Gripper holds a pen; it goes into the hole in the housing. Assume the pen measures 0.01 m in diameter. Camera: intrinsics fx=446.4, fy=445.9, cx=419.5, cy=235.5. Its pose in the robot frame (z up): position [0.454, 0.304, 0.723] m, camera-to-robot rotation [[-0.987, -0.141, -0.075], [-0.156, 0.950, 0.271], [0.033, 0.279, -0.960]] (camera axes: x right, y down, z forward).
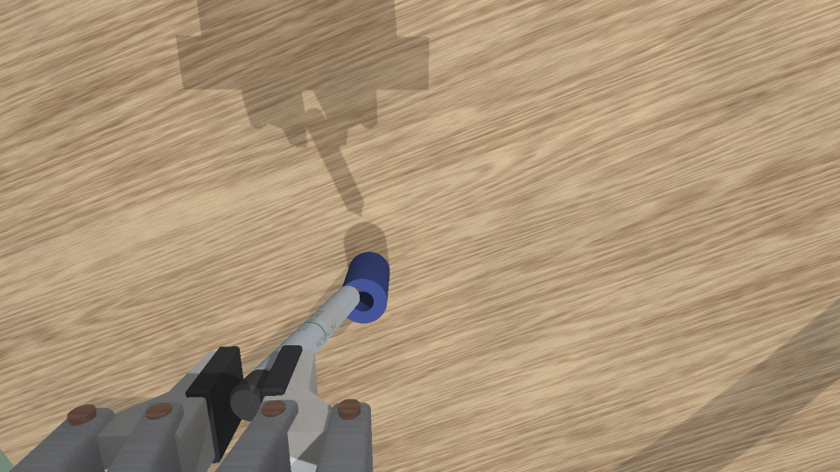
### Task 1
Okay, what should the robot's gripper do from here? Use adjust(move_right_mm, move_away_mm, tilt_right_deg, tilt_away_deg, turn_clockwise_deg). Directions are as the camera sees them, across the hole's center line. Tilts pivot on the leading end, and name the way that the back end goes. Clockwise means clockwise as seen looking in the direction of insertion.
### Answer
adjust(4.1, 10.3, 11, 3, 0)
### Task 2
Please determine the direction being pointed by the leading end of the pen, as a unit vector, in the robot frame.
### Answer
[-0.19, 0.07, -0.98]
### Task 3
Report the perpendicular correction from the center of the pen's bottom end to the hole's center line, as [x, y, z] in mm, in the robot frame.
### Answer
[-3.1, 10.7, 0.0]
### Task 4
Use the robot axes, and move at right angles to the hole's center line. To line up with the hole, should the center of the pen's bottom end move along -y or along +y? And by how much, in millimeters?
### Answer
11 mm +y
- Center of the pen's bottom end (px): [357, 287]
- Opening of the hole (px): [362, 301]
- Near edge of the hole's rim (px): [365, 291]
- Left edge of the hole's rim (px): [352, 299]
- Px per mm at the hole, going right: 2.1
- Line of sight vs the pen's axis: 24°
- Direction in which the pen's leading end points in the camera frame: [0.14, -0.18, 0.97]
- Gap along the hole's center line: 9 mm
